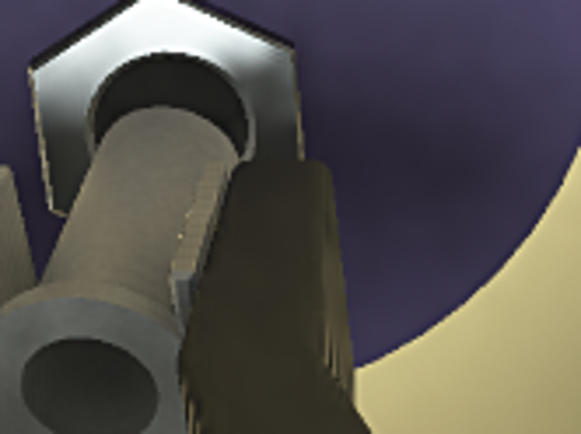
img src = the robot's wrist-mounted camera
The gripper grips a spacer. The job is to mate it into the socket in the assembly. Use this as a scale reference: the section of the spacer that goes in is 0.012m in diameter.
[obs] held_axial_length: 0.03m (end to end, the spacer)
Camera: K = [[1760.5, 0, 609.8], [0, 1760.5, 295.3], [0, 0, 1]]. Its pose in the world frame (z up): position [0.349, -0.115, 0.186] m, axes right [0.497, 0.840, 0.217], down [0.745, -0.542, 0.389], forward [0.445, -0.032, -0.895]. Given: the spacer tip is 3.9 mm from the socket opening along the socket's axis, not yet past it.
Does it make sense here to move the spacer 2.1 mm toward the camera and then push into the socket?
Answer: Not yet. Tilt the spacer's rear end 10° right and 13° toward the camera, pivoting on its tip. Then make that move, and push it straight in.
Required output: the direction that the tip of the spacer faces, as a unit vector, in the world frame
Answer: [-0.07, 0.27, -0.96]
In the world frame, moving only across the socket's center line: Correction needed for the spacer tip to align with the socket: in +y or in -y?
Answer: +y
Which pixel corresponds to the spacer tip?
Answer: x=170, y=169
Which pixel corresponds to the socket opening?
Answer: x=171, y=132
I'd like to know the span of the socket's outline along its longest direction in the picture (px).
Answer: 156 px
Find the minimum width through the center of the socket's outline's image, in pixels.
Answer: 143 px
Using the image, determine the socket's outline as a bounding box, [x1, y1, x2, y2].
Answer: [93, 58, 248, 203]
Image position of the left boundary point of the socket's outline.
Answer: x=93, y=129
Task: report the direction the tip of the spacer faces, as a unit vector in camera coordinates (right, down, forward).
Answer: [-0.02, -0.57, 0.82]
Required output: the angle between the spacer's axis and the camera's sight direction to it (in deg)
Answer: 33°
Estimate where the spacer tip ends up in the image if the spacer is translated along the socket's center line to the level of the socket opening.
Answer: x=170, y=155
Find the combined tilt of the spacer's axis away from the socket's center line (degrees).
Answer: 16°
